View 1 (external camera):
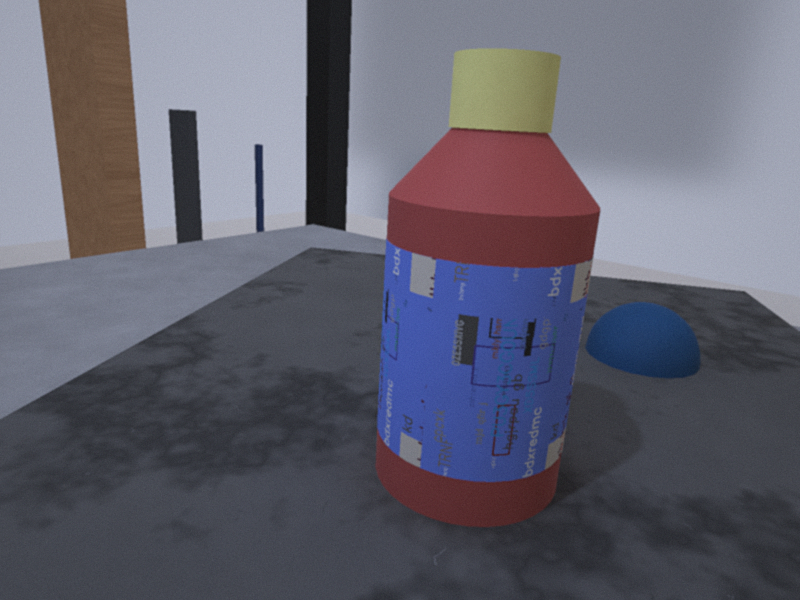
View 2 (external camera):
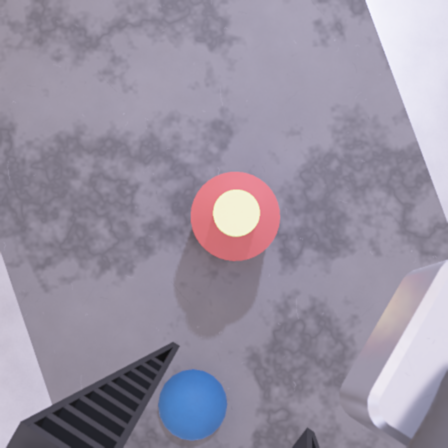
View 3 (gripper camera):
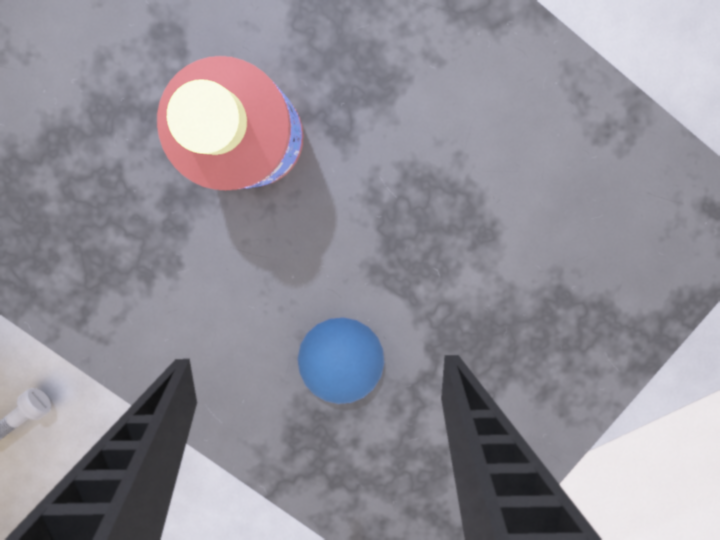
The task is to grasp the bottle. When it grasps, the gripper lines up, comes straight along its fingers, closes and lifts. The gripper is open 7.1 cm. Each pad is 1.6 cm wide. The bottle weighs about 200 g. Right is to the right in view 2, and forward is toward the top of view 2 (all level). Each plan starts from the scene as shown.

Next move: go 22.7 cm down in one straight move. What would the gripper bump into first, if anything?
The table

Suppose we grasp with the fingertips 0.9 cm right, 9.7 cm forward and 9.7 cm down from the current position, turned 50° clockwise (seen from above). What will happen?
It's held firmly, and lifts cleanly.

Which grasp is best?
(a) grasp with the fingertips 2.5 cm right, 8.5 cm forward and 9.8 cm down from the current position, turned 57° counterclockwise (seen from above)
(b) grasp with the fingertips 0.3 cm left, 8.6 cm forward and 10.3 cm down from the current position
(b)

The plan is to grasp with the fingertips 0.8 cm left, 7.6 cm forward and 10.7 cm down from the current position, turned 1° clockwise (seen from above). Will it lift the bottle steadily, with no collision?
No

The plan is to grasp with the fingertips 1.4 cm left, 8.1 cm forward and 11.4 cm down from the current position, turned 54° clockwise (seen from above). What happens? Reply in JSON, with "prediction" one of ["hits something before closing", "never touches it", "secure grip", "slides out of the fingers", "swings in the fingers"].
{"prediction": "slides out of the fingers"}

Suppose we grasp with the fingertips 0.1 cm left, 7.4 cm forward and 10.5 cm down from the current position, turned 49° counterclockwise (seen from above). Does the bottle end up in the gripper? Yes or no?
No

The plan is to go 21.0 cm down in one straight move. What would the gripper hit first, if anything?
The table

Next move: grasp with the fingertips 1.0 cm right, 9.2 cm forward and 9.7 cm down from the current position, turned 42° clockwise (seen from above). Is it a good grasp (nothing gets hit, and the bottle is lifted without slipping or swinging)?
Yes.

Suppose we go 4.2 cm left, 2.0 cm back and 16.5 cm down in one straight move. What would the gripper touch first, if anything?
Nothing

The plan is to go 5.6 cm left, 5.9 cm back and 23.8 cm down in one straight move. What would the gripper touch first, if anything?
The dome
